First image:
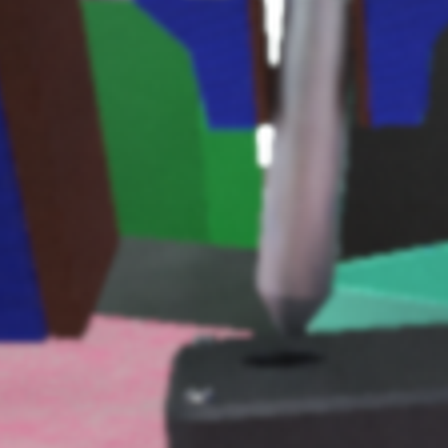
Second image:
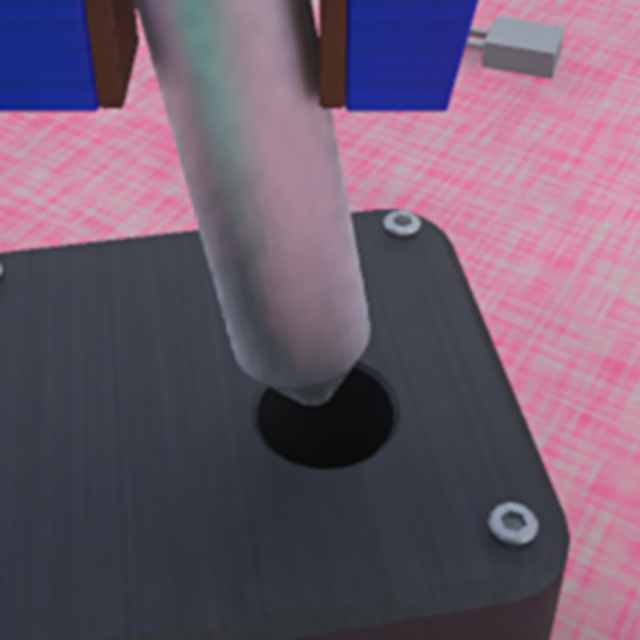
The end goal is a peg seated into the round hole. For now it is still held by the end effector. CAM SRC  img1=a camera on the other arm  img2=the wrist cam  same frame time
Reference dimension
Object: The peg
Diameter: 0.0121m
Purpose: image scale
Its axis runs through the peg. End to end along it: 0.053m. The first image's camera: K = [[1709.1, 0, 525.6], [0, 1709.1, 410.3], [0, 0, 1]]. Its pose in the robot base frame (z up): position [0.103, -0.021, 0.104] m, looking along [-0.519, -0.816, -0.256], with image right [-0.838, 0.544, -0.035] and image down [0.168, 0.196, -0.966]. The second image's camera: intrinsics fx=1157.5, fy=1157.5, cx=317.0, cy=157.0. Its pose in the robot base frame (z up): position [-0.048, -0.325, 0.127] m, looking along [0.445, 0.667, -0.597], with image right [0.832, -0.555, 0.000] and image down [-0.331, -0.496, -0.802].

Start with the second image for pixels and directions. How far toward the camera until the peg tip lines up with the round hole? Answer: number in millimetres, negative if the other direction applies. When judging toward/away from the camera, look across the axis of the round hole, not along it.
-1.0
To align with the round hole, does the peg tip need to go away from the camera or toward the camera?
away
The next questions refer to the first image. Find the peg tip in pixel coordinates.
(291, 333)
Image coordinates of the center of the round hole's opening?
(285, 357)
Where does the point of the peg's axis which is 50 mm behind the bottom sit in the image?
(319, 13)
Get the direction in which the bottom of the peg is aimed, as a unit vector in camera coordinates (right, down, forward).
[-0.12, 0.96, 0.26]
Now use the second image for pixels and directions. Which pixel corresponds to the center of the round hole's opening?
(325, 409)
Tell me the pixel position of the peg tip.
(314, 390)
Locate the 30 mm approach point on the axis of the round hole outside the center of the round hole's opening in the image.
(327, 148)
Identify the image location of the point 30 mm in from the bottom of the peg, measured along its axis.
(252, 120)
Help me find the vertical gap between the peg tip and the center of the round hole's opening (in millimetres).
3.7 mm
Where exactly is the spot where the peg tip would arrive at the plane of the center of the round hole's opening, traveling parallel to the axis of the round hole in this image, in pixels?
(314, 417)
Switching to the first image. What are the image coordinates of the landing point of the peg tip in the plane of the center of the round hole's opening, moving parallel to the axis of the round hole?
(293, 356)
